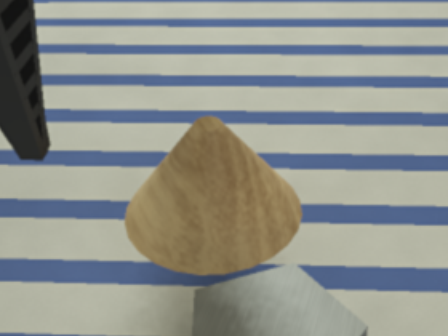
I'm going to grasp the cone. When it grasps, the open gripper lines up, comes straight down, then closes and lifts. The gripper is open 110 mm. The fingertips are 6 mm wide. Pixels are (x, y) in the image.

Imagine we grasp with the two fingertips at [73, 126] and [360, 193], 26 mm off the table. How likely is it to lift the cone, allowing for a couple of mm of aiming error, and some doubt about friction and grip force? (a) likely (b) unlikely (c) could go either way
c
